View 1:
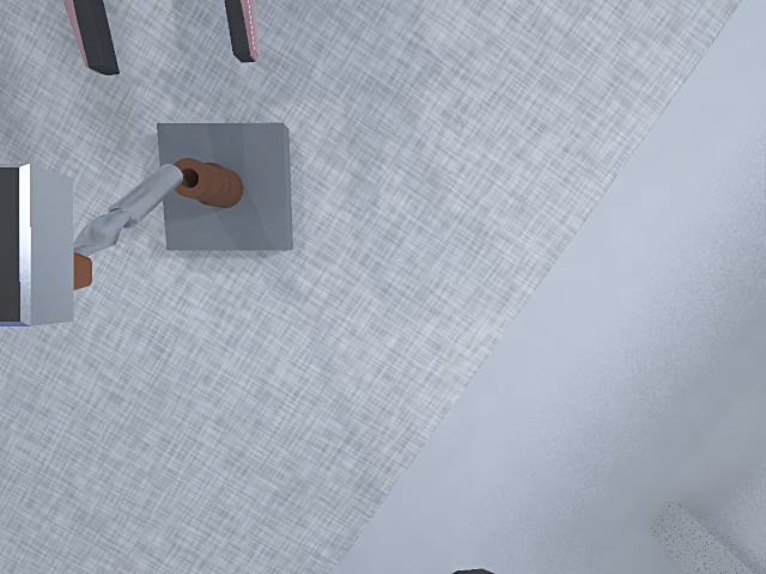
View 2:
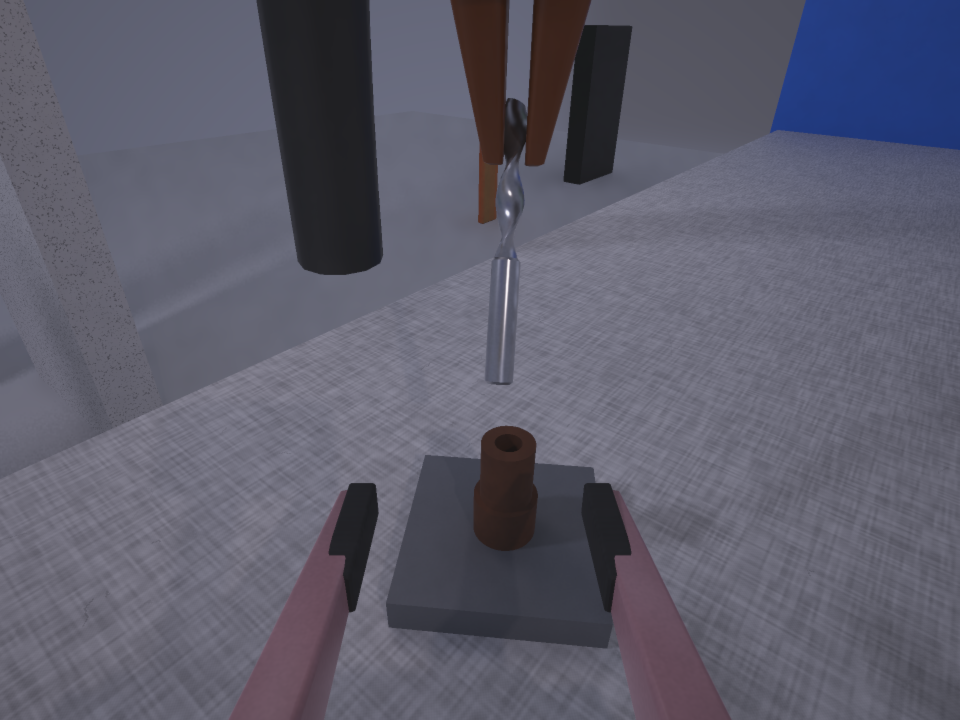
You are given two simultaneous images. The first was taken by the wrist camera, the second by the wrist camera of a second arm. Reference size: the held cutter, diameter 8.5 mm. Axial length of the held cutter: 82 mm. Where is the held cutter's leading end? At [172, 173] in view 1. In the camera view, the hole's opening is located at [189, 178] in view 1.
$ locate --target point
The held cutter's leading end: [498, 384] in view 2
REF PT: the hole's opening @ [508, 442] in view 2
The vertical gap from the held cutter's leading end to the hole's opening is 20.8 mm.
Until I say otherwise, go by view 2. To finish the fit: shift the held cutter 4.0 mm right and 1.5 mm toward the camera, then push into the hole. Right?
No. Swing the held cutter's tail end 29.8° toward the camera, pivoting on its leading end. Then make that move, and guide it straight in.
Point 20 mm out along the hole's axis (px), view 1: [163, 170]
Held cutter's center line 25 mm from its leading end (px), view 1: [140, 201]
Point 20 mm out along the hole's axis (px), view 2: [511, 389]
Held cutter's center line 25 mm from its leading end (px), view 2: [503, 299]
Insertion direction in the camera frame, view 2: [-0.02, 0.85, 0.52]
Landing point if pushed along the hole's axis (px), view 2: [496, 439]
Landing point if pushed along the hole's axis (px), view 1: [198, 181]
